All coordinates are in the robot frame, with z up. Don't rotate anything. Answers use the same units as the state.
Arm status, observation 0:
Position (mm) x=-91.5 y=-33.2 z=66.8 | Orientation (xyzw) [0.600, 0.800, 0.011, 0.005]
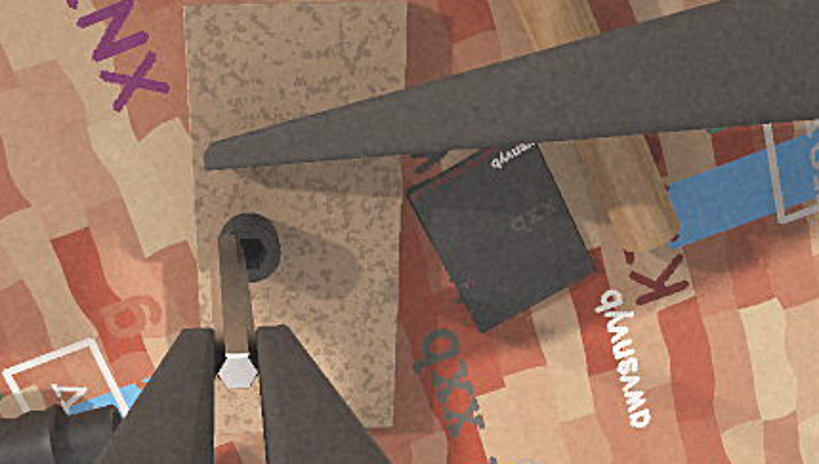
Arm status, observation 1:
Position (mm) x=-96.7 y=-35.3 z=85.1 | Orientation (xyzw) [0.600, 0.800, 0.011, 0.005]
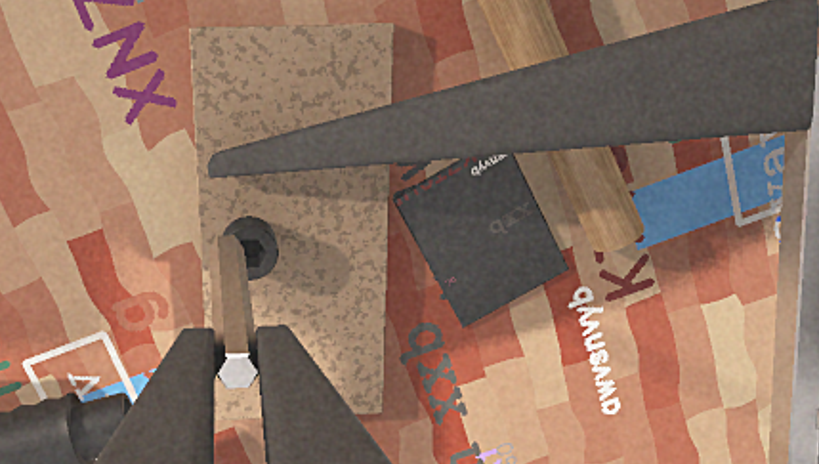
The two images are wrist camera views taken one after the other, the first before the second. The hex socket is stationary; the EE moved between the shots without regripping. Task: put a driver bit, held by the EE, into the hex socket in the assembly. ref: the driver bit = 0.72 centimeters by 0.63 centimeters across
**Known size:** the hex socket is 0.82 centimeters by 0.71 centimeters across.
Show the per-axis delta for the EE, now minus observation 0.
x=-5.2 y=-2.1 z=18.3
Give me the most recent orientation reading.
[0.600, 0.800, 0.011, 0.005]
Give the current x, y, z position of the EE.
x=-96.7 y=-35.3 z=85.1
